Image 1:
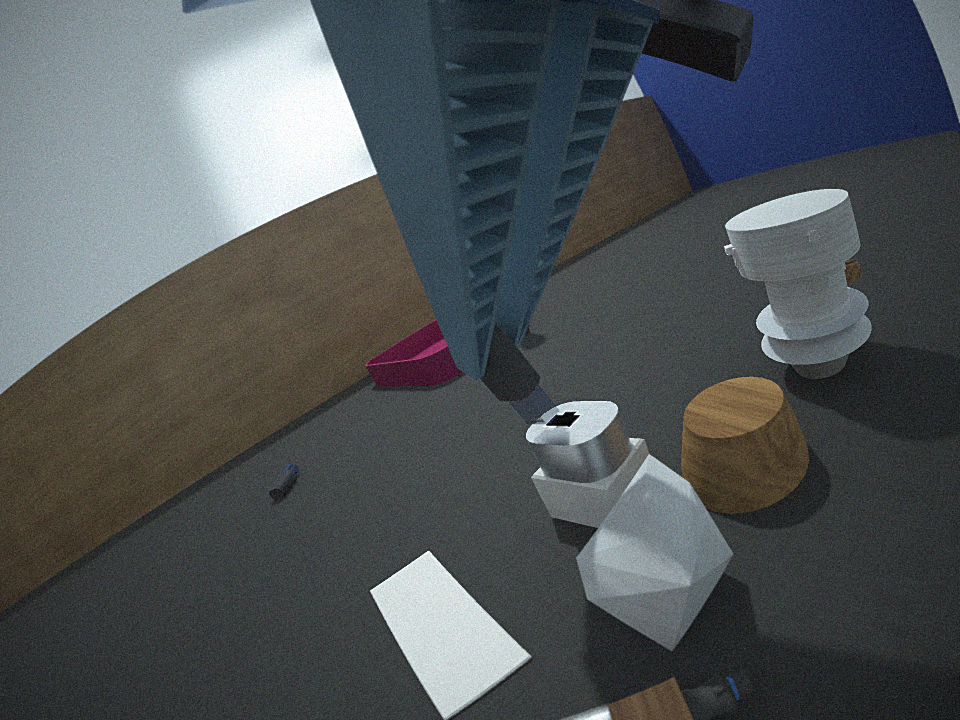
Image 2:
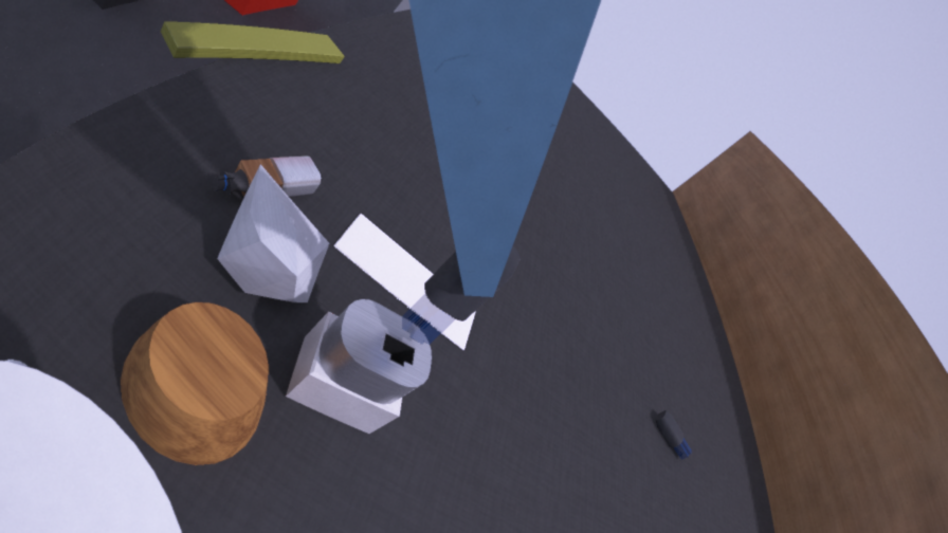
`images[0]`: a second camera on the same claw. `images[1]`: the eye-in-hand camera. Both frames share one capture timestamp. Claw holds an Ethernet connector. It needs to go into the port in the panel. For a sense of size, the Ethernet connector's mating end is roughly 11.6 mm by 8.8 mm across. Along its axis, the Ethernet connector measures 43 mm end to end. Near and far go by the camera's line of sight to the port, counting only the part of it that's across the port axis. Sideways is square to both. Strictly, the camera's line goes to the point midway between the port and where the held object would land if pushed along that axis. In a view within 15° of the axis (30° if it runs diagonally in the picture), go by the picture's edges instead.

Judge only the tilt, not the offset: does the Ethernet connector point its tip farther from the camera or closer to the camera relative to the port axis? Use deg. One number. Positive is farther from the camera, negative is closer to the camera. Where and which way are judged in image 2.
-13.7
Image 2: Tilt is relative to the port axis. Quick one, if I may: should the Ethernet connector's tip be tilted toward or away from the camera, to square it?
Away
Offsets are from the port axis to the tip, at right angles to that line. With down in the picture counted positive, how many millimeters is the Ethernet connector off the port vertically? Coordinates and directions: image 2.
-1.6 mm
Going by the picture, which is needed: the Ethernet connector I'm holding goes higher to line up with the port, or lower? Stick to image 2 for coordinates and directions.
lower
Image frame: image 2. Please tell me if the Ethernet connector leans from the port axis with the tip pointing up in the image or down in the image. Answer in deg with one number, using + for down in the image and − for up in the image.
5.2
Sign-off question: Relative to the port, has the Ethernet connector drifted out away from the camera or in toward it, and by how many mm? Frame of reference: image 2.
Out away from the camera, 6.1 mm
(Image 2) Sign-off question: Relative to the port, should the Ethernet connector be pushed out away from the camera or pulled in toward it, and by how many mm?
In toward the camera, 6.1 mm
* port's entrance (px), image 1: x=562, y=420
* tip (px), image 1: x=543, y=417
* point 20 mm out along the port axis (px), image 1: x=541, y=373
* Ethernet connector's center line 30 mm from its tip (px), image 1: x=493, y=357
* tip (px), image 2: x=415, y=330
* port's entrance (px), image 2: x=399, y=349
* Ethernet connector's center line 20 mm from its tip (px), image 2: x=454, y=292
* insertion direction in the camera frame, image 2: [-0.65, 0.54, 0.53]
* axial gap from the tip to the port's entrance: 0.54 cm
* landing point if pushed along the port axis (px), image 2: x=406, y=338
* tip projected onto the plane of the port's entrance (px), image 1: x=549, y=430
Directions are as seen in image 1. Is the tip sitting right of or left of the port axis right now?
left
